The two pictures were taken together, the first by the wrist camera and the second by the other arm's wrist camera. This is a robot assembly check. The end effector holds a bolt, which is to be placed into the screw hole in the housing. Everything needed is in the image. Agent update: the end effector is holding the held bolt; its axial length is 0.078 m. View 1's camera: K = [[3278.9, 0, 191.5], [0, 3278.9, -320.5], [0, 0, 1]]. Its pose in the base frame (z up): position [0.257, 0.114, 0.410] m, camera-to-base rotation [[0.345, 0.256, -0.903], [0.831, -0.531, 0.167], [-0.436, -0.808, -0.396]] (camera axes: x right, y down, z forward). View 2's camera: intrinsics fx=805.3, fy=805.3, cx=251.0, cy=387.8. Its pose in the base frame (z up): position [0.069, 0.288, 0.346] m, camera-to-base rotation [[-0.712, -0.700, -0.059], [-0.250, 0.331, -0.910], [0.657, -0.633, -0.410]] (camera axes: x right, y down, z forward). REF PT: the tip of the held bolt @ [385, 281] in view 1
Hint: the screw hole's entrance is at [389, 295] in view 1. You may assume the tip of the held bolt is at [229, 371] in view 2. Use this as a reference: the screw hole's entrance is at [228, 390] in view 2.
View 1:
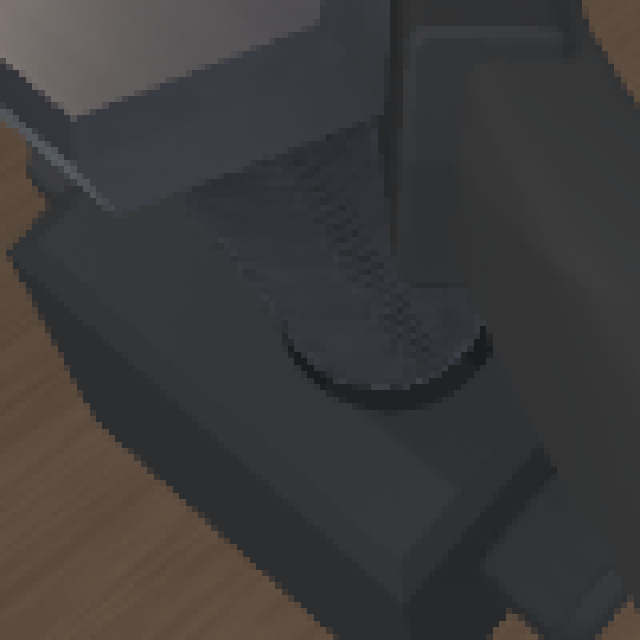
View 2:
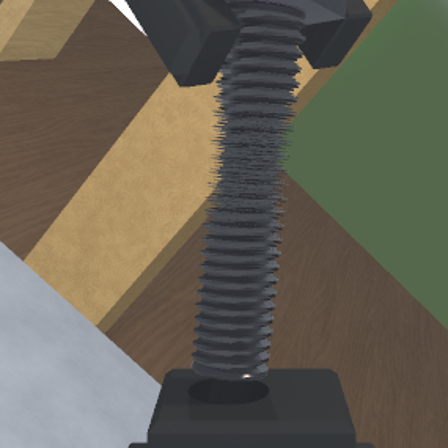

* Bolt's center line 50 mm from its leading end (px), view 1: [241, 53]
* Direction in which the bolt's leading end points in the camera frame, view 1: [0.22, 0.42, 0.88]
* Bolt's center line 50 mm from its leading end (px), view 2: [255, 109]
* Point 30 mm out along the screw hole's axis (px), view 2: [227, 241]
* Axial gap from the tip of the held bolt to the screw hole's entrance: 4 mm
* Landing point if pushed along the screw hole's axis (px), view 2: [229, 390]
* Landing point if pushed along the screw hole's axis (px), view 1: [387, 295]
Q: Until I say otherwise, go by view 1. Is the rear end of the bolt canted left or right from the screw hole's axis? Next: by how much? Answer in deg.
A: Left, 7°
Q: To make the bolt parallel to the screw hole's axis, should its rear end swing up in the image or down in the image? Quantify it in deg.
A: Down, 1°
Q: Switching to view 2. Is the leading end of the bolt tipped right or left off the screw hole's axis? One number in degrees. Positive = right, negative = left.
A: -6
